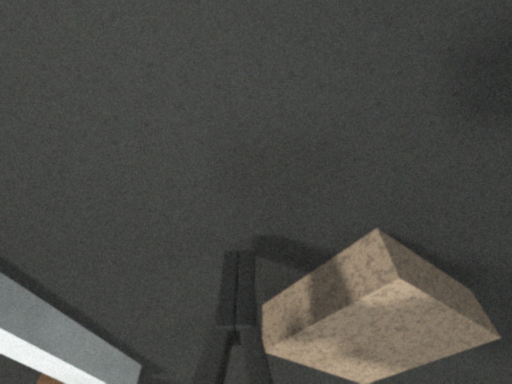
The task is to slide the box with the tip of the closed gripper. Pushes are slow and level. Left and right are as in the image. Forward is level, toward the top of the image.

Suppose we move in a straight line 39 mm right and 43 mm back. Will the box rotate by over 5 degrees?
Yes
